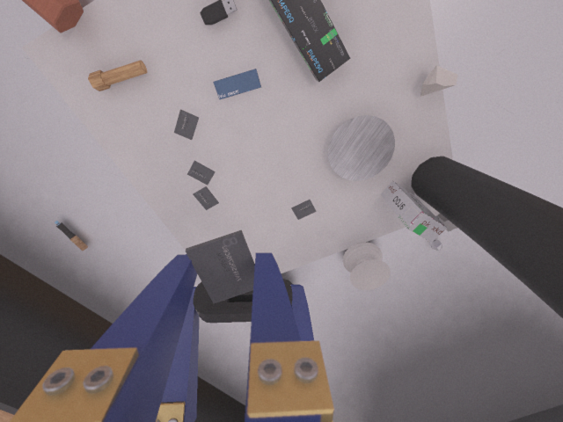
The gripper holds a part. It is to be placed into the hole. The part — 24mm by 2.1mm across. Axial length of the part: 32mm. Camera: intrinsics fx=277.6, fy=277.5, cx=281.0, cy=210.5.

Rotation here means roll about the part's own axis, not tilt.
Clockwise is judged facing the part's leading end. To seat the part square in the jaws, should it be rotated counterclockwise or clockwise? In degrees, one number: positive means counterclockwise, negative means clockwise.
9.1
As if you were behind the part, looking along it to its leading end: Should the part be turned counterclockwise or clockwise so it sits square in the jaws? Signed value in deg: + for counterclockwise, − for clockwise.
-9.1
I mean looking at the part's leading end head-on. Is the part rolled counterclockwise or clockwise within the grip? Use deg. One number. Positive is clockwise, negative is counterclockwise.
9.1
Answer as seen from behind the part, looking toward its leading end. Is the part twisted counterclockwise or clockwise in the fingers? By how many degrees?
counterclockwise, 9.1 degrees
